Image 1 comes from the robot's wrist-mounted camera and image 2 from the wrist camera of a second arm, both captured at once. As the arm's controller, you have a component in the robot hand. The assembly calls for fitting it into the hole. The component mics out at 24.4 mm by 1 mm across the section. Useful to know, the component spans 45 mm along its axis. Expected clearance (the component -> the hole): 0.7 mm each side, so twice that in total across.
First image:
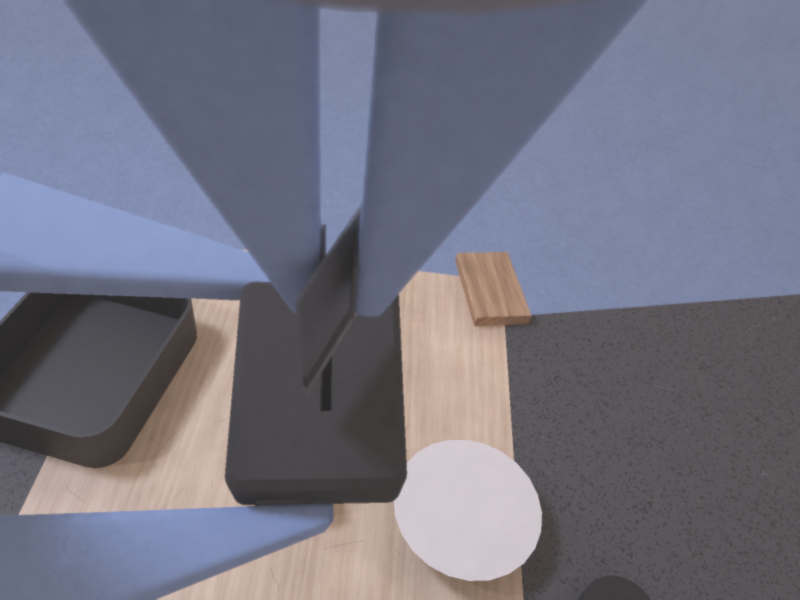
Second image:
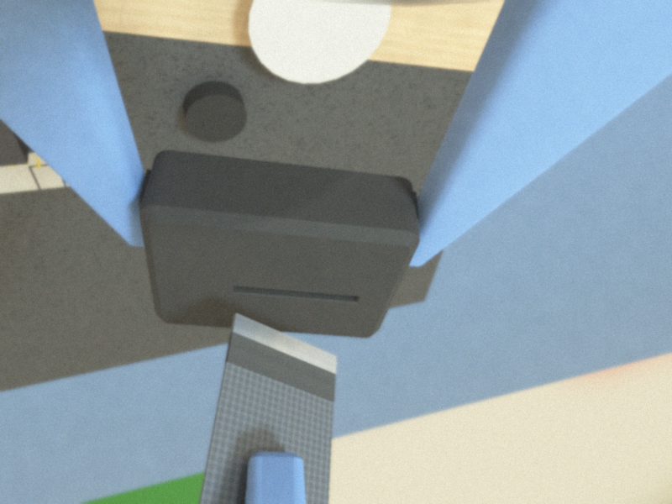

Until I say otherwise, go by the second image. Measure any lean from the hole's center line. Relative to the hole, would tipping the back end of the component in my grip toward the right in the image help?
Yes
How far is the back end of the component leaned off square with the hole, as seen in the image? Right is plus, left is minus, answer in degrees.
-3°
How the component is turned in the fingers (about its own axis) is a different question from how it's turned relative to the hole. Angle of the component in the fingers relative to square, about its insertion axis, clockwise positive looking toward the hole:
+28°
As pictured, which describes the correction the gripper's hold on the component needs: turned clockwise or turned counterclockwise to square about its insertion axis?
It needs to be turned counterclockwise.
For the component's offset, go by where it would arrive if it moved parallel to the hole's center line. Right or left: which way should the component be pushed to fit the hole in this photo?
It should be pushed to the right.
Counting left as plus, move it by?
-1.4 mm
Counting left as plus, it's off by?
1.4 mm
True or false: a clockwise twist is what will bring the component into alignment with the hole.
False
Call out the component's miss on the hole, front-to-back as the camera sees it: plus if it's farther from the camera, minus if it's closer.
+1.6 mm
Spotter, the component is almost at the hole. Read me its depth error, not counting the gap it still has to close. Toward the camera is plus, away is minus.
-1.6 mm
